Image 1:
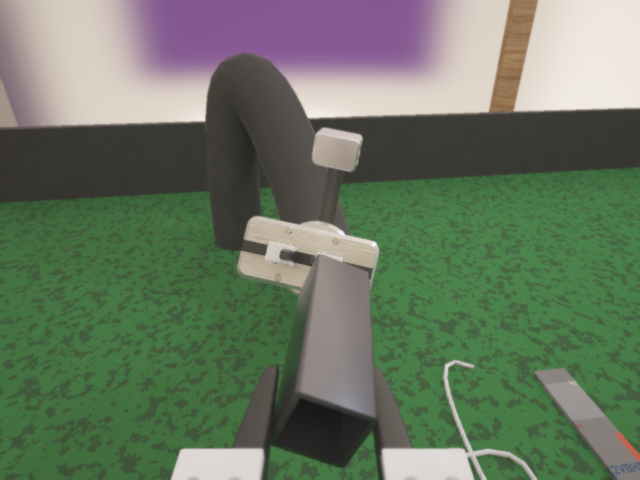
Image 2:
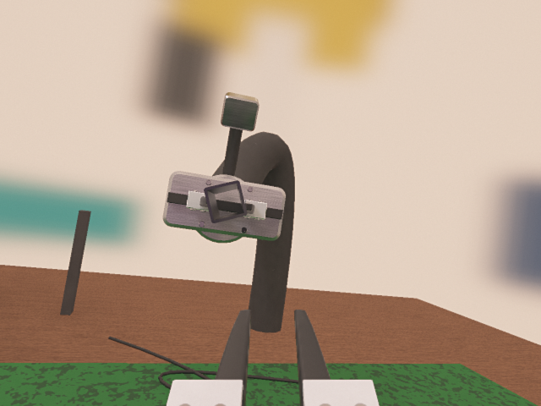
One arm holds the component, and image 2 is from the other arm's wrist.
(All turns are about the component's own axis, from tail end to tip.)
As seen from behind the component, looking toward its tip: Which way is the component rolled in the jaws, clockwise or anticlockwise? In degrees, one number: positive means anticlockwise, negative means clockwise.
-22
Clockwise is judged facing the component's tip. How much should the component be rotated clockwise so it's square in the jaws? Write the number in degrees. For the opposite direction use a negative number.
22
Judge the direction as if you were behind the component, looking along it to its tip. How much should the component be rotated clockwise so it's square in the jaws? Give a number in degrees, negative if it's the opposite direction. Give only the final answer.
-22
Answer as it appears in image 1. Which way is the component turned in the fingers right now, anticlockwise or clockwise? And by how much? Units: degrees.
clockwise, 22°
